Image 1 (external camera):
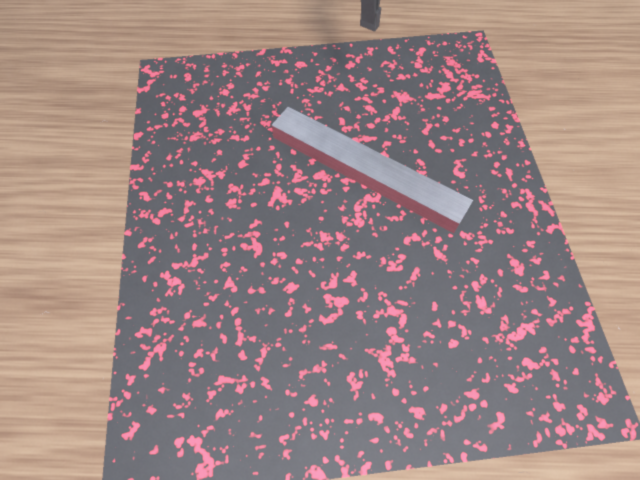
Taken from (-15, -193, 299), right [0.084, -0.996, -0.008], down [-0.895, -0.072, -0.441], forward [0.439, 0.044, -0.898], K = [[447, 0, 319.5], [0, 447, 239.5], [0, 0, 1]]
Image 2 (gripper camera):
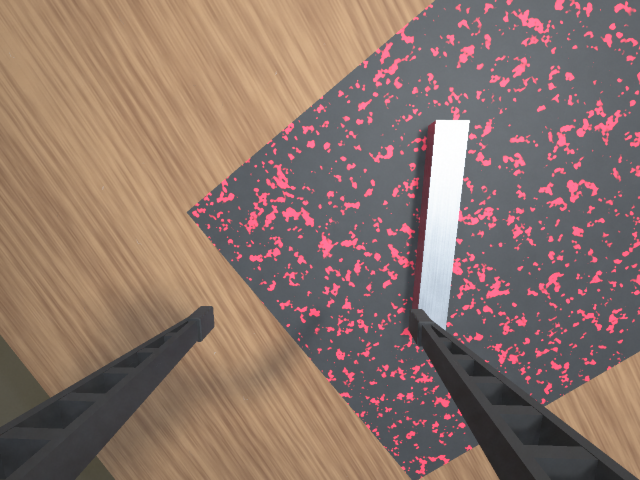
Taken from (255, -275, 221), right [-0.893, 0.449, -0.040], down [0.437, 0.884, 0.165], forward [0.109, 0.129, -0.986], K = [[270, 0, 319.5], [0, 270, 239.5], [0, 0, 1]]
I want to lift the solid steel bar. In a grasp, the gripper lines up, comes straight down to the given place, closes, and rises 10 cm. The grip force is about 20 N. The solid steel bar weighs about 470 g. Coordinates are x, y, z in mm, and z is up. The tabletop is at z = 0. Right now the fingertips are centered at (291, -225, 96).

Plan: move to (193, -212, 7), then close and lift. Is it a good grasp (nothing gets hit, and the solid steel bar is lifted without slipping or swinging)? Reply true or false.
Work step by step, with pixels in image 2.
Open fingertips: (375, 231) and (500, 231)
Their height above the table: 7 mm
Way in: clear.
The fingers overlap it by 9 mm from their tips.
Width at the pads: 23 mm
Once gripped, the pads press on it head-on.
Weight: about 470 g
Center of mass: (436, 235), 3 mm horizontally from the middle of where it's gripped
The pads can hold that.
Answer: true
